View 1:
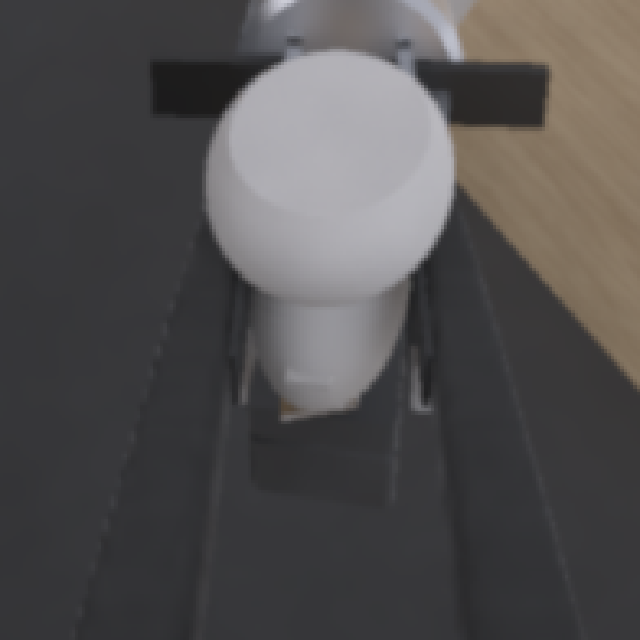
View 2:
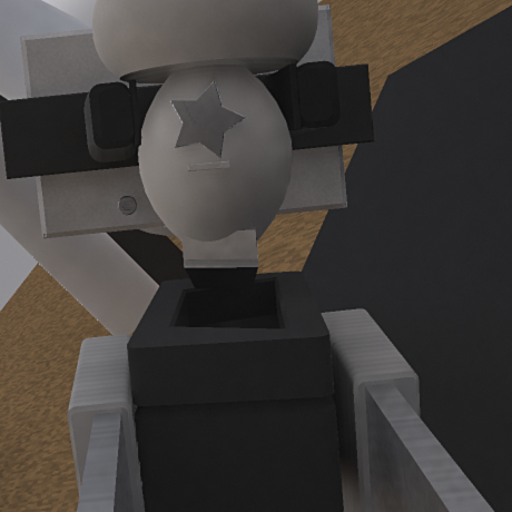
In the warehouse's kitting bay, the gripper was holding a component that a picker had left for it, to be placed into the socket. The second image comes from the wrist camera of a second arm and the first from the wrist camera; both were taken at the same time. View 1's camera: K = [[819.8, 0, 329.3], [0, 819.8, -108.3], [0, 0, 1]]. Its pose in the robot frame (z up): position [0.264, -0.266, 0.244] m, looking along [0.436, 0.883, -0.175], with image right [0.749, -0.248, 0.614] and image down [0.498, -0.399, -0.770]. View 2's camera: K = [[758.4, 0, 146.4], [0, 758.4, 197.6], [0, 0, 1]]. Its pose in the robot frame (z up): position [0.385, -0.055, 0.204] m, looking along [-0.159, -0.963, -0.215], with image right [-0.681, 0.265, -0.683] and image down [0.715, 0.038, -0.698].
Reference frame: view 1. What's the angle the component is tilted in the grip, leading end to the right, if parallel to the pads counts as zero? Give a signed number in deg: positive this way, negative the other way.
1

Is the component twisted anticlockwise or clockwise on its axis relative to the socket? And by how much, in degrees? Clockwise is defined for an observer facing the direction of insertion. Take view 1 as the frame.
Clockwise, 1°

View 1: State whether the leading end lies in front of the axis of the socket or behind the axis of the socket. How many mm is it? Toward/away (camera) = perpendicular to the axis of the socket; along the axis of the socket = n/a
In front, 13 mm

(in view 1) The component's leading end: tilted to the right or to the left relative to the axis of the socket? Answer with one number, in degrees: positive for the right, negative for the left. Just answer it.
0
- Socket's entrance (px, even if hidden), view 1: (338, 295)
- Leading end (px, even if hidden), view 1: (332, 353)
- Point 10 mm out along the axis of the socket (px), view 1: (338, 256)
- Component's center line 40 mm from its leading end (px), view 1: (331, 173)
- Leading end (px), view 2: (225, 276)
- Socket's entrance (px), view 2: (229, 302)
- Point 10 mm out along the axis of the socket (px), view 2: (223, 236)
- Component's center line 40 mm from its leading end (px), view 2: (205, 36)
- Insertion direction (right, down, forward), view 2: [0.10, 0.99, 0.07]
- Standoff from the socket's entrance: 2 mm
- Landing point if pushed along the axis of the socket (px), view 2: (226, 286)
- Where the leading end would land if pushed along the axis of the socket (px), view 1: (332, 360)

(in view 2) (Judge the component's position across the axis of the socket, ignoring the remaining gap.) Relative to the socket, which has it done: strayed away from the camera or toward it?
away

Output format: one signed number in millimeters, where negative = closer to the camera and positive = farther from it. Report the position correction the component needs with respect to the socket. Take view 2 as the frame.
-13
